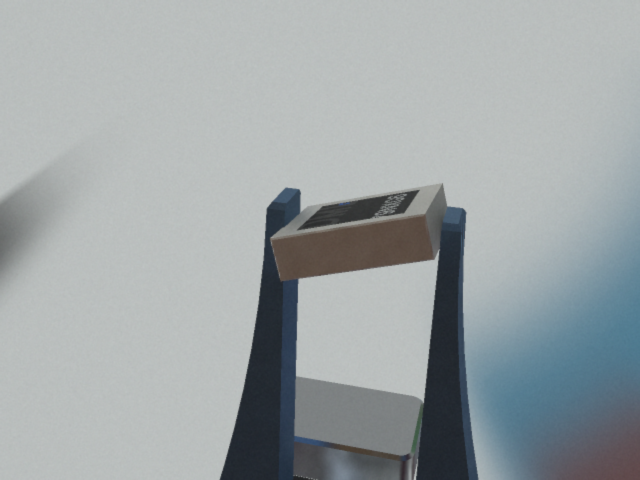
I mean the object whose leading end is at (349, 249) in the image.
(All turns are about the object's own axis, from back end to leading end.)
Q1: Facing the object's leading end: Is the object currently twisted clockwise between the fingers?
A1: no
